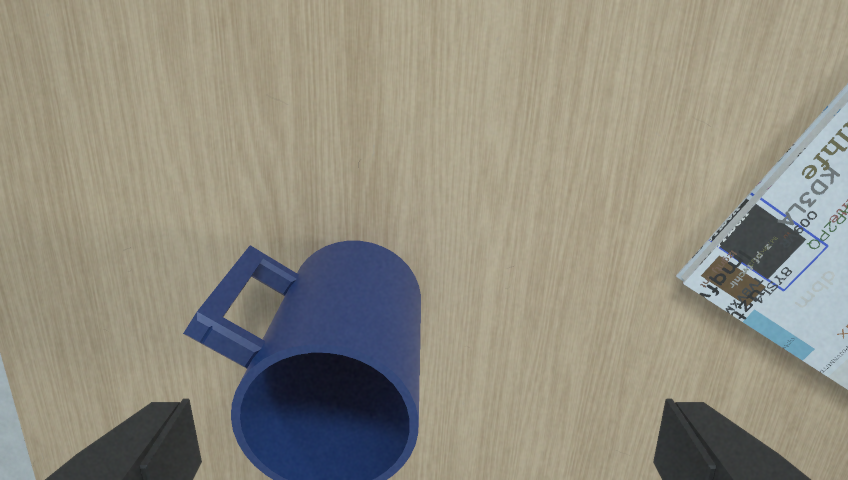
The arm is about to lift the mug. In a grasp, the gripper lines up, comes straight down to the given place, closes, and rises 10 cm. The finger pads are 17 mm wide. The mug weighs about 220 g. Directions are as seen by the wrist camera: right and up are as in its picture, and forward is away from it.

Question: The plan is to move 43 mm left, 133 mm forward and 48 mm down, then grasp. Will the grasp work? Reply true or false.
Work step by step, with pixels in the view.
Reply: Open fingertips: (222, 432) and (440, 432)
Their height above the table: 68 mm
Way in: clear.
The fingers overlap it by 33 mm from their tips.
They meet a corner or a slope.
That's too steep for friction to hold.
Answer: false

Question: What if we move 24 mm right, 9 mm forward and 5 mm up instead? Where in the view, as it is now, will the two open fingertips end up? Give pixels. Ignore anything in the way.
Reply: (314, 394) and (746, 394)

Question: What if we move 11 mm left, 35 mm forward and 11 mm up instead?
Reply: (208, 349) and (566, 349)
